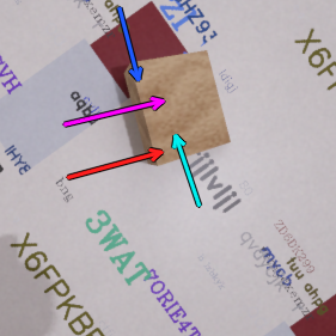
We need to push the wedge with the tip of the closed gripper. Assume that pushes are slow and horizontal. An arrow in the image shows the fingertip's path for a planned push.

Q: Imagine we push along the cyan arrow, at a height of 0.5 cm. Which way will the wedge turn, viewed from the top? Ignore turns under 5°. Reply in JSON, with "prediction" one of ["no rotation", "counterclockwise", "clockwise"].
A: {"prediction": "no rotation"}
